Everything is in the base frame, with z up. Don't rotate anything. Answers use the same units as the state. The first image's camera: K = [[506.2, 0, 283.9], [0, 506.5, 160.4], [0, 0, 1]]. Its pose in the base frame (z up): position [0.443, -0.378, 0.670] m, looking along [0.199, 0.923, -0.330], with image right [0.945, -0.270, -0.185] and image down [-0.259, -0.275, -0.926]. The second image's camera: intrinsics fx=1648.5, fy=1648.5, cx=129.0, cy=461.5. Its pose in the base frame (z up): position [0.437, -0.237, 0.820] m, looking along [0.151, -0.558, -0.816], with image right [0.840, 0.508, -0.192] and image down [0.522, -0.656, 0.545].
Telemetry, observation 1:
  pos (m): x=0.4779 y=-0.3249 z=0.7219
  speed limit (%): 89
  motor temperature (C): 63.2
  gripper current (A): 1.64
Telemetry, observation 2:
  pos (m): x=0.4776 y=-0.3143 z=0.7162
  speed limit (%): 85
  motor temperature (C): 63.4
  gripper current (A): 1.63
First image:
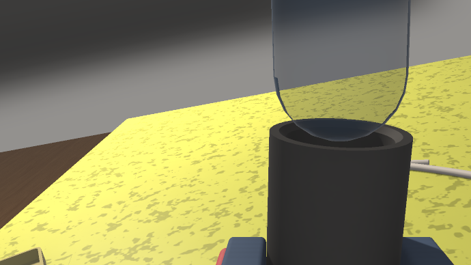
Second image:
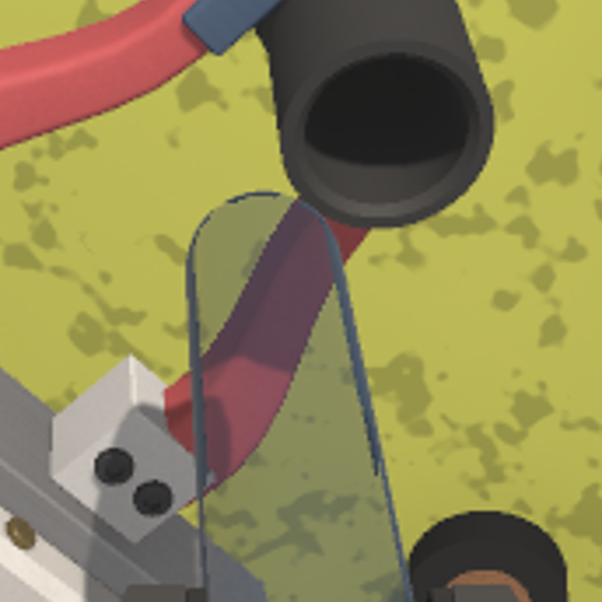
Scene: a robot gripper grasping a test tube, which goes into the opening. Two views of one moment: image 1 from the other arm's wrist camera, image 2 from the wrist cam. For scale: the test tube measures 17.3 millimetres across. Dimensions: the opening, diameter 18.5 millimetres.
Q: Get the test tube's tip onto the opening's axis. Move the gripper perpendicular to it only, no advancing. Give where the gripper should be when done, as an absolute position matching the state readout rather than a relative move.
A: x=0.4841 y=-0.2981 z=0.7147
